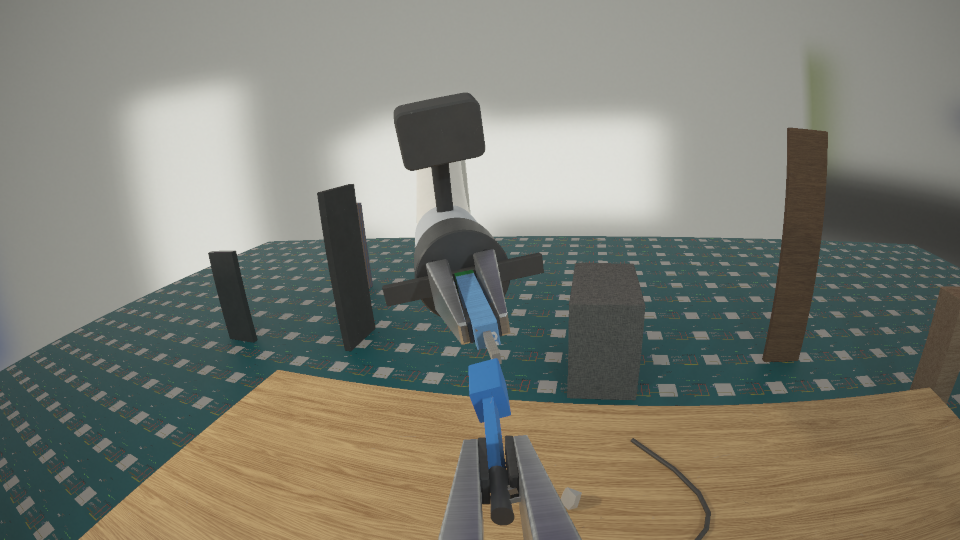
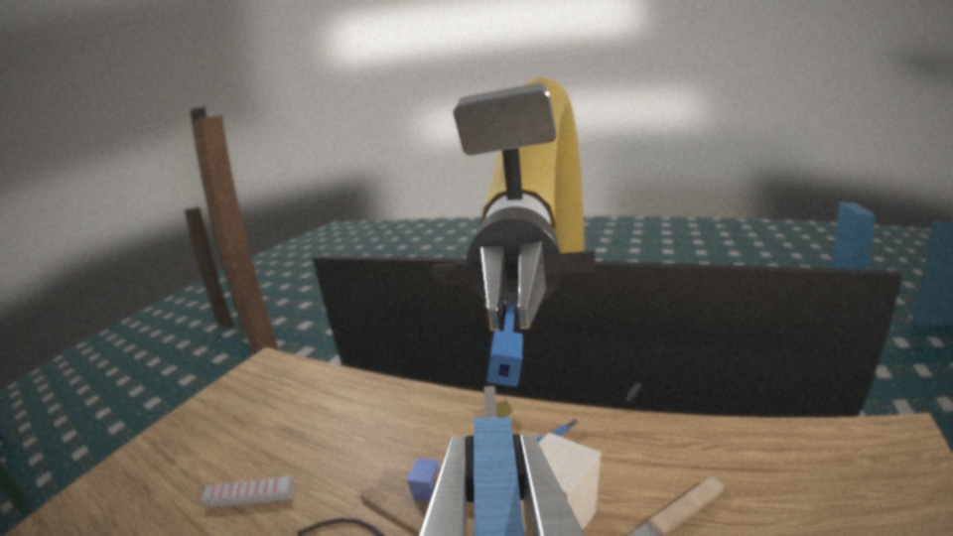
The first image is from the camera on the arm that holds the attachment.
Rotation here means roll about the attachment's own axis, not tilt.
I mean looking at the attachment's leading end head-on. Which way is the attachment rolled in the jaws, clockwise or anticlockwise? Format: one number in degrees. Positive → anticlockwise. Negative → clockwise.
-13.1
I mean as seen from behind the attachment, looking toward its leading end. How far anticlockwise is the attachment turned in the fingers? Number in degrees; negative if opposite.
13.1
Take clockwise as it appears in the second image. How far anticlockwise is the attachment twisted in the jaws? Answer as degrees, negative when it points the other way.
-13.1
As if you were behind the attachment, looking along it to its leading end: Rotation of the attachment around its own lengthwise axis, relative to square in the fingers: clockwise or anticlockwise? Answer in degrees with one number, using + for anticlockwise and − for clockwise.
13.1
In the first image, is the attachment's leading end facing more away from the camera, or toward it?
away
